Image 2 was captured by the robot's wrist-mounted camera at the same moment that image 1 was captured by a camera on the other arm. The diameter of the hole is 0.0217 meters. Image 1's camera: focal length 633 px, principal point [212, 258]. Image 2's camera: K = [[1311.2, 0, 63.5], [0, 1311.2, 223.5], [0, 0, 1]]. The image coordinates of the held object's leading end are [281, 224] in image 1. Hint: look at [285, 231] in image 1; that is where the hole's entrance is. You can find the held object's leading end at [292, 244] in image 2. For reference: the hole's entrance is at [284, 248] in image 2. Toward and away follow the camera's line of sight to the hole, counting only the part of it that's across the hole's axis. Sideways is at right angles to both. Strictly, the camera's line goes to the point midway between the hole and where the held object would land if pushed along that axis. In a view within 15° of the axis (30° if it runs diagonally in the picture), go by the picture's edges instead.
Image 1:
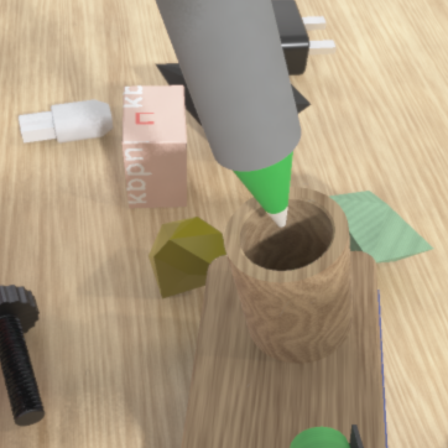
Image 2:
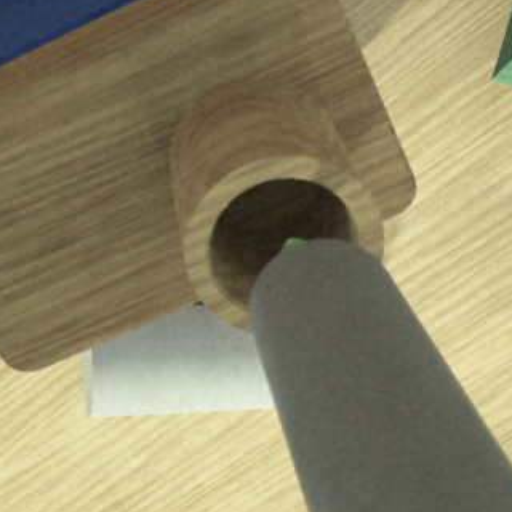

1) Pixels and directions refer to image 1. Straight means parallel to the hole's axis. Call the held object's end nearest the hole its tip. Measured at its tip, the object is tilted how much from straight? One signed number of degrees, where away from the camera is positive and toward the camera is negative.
-3°
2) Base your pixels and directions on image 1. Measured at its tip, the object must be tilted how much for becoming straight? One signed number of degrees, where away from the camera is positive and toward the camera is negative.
+3°
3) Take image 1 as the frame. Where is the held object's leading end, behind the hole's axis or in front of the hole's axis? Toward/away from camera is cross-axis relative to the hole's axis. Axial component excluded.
Behind
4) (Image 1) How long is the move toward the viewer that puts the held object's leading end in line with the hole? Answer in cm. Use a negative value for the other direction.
0.1
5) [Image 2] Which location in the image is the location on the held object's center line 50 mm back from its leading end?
[361, 393]
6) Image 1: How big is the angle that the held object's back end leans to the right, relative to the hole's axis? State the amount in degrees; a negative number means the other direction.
-5
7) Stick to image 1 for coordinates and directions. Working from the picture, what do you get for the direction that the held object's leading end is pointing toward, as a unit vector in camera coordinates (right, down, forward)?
[0.28, 0.64, 0.71]
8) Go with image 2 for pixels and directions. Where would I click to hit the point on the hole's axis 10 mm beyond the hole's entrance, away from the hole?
[294, 279]
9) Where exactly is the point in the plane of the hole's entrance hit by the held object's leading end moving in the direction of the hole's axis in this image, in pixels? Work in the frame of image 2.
[291, 240]
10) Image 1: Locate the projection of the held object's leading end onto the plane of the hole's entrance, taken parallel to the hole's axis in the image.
[282, 227]
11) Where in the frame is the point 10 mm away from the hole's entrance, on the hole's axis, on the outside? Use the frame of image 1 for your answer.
[280, 202]
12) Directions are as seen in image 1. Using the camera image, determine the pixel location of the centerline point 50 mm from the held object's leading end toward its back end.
[223, 30]
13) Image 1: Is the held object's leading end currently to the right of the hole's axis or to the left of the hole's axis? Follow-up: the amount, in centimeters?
0.0 cm
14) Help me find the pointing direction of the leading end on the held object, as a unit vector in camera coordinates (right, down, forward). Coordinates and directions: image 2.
[0.02, -0.31, 0.95]
